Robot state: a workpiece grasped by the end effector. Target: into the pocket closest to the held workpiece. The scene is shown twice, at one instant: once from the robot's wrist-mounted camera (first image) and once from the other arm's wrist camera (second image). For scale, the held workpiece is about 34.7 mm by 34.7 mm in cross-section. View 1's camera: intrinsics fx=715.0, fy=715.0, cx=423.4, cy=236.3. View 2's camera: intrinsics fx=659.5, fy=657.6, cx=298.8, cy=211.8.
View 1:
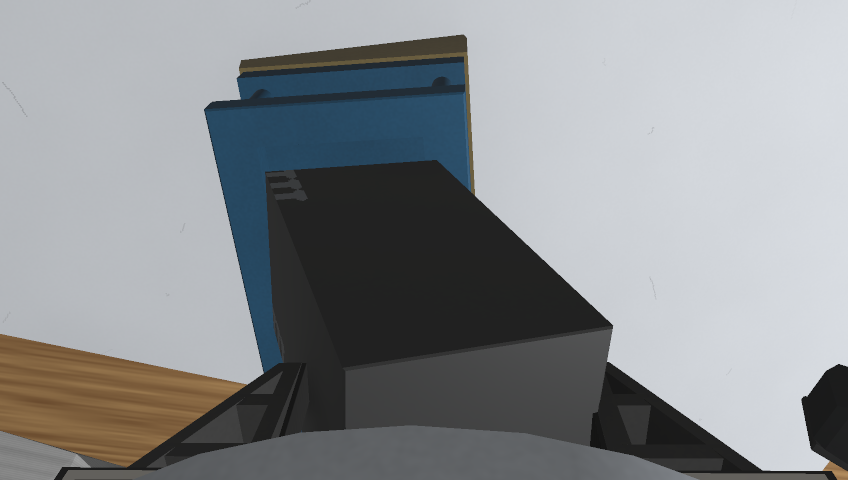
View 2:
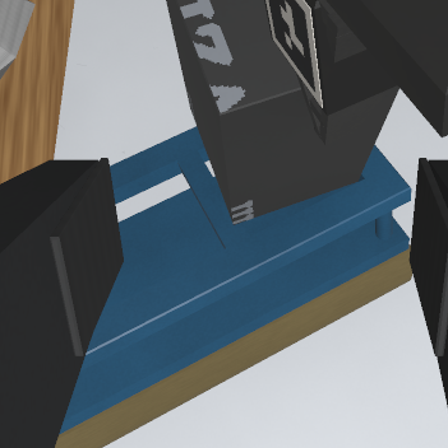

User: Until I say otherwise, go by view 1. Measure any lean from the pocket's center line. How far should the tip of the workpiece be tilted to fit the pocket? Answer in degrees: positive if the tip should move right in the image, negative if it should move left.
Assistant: +19°
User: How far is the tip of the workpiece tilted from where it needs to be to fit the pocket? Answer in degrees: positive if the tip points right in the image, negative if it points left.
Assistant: -19°
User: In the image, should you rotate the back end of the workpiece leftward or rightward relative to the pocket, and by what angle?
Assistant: Leftward, 19°
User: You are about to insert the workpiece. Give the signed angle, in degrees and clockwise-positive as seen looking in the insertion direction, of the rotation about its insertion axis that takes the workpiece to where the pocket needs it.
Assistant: -7°
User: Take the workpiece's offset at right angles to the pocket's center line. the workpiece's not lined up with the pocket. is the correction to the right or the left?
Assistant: to the left
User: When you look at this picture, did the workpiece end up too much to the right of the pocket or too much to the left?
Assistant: right
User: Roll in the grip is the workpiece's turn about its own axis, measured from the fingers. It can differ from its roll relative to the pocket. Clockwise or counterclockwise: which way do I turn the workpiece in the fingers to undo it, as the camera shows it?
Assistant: counterclockwise
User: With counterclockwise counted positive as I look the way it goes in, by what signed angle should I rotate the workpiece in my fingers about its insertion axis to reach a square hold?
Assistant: 5°
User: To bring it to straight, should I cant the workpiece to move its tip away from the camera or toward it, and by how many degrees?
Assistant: Tip toward the camera, 8°
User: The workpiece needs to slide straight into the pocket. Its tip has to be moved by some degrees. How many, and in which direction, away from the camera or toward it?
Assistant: 8 degrees, toward the camera.
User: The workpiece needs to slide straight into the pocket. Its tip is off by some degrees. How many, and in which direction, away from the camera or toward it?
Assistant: 8 degrees, away from the camera.
